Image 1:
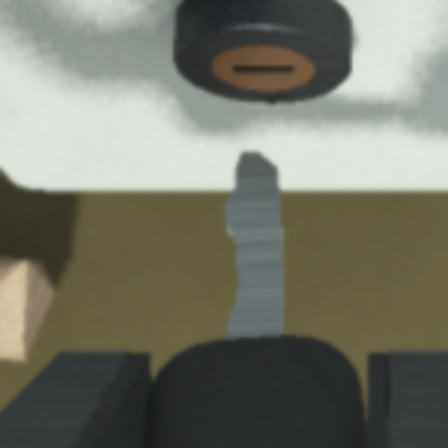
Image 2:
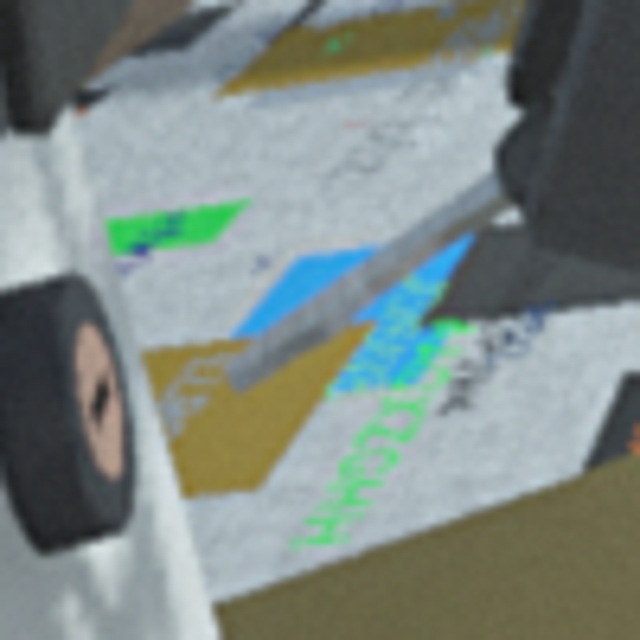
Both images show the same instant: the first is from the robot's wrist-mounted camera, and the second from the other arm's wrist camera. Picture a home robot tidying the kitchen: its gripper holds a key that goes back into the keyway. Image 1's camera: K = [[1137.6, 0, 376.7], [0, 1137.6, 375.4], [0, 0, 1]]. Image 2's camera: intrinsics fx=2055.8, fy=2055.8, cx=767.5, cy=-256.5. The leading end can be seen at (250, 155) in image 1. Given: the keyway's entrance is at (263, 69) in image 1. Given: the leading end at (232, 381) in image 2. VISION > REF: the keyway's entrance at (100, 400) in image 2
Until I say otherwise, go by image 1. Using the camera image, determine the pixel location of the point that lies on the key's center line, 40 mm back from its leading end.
(256, 433)
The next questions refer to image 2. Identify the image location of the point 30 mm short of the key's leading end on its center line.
(520, 177)
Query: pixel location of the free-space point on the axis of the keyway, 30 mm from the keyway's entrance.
(441, 310)
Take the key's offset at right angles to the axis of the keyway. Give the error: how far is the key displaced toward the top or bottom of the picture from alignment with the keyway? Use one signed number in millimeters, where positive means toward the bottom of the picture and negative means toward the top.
+1 mm
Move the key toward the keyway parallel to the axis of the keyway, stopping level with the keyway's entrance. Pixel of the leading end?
(99, 416)
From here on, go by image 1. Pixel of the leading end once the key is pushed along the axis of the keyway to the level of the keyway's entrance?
(252, 71)
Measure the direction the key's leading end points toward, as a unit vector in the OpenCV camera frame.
[-0.07, -0.86, 0.51]
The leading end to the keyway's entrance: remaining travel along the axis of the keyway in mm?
11 mm
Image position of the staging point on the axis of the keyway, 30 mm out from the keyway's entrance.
(259, 296)
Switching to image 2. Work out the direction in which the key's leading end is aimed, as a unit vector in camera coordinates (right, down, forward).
[-0.82, 0.56, -0.14]
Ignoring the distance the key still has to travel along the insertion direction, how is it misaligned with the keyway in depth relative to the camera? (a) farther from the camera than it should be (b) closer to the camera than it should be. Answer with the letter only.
b
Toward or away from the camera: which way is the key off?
Toward the camera
